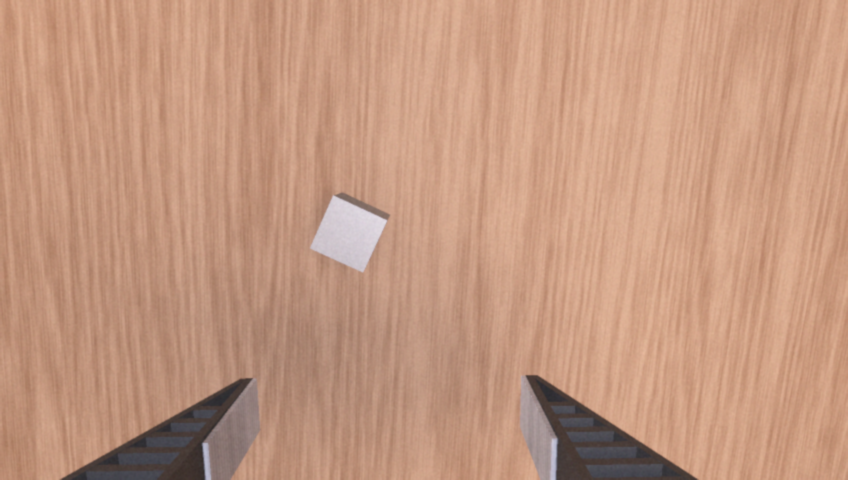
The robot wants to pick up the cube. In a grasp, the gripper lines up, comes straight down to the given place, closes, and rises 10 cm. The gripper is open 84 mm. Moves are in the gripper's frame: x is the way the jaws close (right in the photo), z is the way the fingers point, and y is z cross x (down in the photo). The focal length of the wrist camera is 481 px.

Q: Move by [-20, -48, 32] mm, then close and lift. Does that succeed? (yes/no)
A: yes
